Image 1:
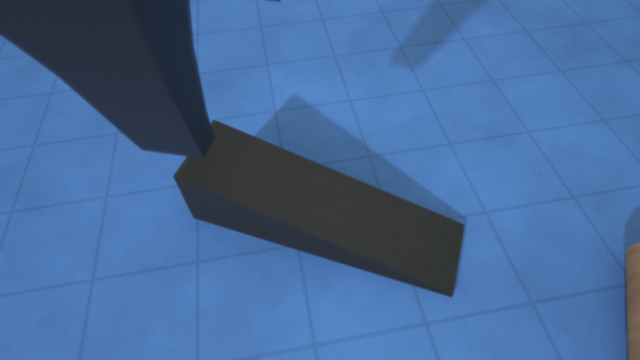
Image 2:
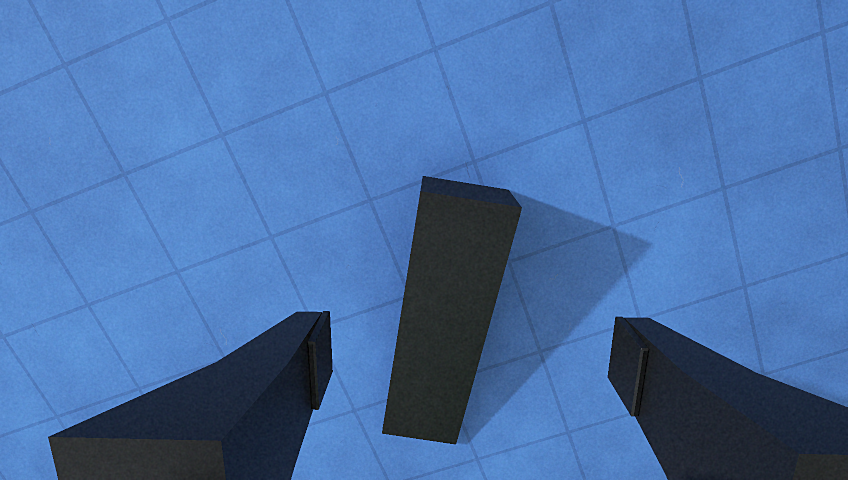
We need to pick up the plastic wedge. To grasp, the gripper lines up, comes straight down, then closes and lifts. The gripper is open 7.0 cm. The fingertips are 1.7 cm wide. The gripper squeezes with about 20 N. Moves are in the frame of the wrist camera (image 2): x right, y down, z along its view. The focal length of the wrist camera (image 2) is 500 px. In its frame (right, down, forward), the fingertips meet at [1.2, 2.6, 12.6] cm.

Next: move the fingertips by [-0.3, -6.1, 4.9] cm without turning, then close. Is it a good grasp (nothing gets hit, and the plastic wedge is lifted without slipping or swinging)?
No.
